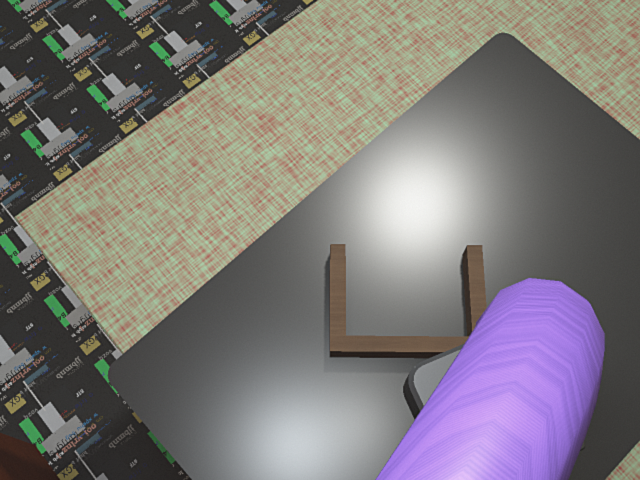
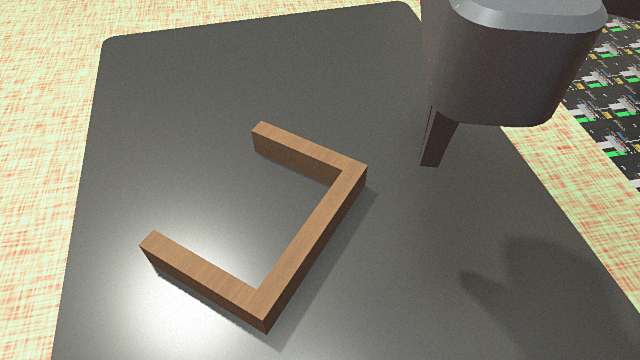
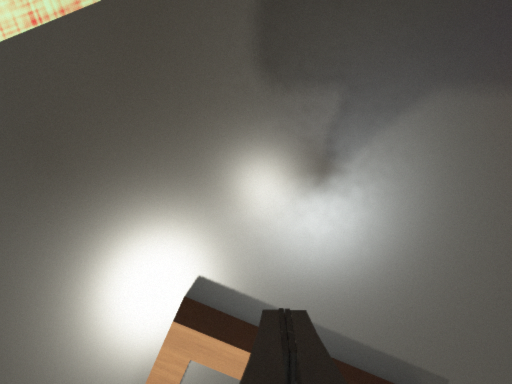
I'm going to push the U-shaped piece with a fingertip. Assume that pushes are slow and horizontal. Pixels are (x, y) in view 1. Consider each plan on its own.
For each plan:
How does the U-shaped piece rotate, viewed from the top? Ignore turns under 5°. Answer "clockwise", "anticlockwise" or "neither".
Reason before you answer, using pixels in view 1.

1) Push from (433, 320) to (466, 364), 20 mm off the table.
Center of mass: (407, 317)
Looking along the push, its line passes 18 mm left of the center of mass.
Pushing on the left turns it clockwise.
Answer: clockwise

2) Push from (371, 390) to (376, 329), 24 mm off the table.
Center of mass: (407, 317)
Looking along the push, its line passes 30 mm left of the center of mass.
Pushing on the left turns it clockwise.
Answer: clockwise
